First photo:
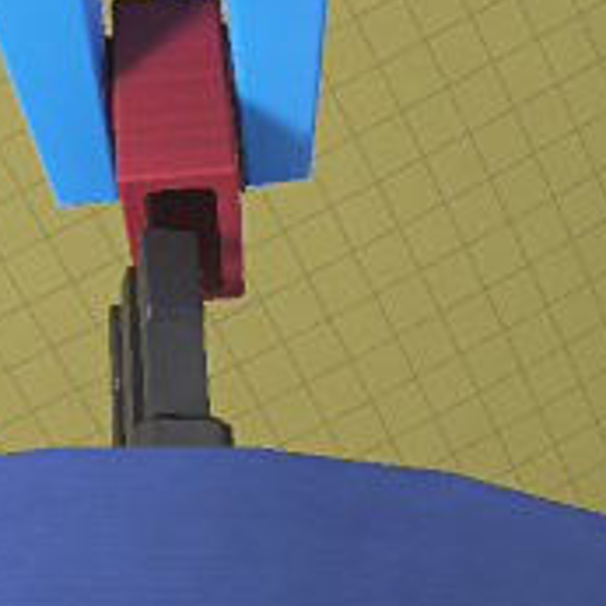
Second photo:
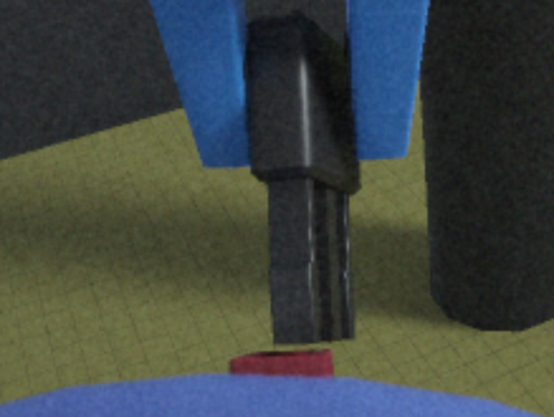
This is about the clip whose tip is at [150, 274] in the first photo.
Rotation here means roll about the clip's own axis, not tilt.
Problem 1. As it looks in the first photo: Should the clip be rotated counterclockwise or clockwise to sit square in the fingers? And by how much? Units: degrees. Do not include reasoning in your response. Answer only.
Counterclockwise, 17 degrees
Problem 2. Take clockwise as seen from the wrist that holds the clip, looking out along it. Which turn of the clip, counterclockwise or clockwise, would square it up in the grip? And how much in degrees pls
Counterclockwise, 17 degrees
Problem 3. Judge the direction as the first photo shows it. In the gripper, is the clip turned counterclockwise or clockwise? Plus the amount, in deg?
Clockwise, 17 degrees
